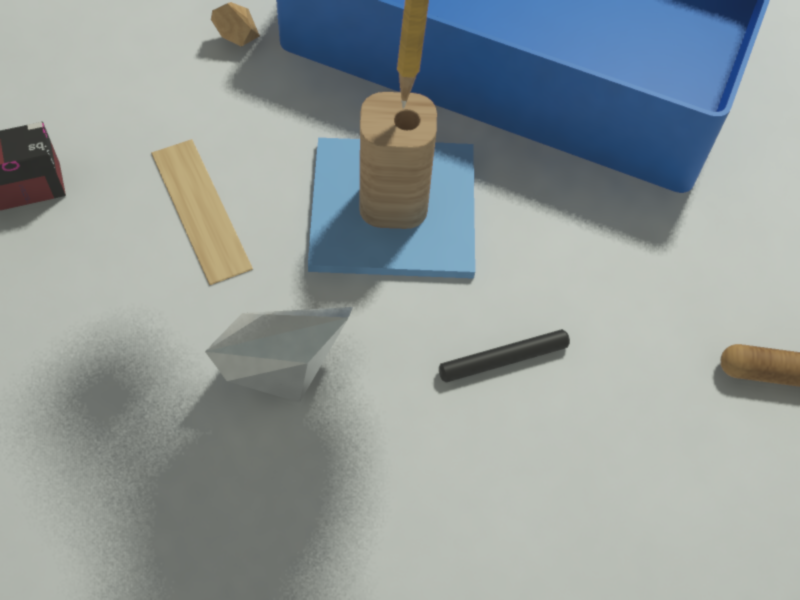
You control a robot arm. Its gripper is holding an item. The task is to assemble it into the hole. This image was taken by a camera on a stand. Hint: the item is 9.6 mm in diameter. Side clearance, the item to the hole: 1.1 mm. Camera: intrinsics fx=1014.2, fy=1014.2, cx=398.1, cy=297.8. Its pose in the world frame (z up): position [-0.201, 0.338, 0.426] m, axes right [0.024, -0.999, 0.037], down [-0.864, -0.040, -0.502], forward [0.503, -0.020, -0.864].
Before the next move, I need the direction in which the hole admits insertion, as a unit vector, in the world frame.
[0.00, 0.00, -1.00]
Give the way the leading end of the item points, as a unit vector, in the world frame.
[-0.08, 0.05, -1.00]
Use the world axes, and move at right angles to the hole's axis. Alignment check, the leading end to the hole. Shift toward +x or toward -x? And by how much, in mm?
-x, 1.3 mm
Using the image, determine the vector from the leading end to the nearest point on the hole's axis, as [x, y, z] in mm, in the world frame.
[-1.3, -1.9, 0.0]
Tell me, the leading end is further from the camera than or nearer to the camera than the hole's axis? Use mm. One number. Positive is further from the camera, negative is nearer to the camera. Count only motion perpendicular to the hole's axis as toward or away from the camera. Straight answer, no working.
+1.3
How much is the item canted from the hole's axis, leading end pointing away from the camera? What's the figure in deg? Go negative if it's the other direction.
-5
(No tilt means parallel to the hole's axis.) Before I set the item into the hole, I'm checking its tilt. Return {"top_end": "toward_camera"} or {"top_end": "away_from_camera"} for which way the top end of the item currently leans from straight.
{"top_end": "away_from_camera"}
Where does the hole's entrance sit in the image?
[407, 119]
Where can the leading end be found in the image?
[403, 107]
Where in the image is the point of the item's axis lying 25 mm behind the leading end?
[408, 65]
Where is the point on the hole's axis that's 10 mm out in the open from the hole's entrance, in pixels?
[407, 105]
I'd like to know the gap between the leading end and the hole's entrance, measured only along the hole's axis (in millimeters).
6.6 mm
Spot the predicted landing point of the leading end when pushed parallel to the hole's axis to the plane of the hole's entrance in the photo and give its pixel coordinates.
[402, 117]
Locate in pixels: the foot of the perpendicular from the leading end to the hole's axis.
[407, 110]
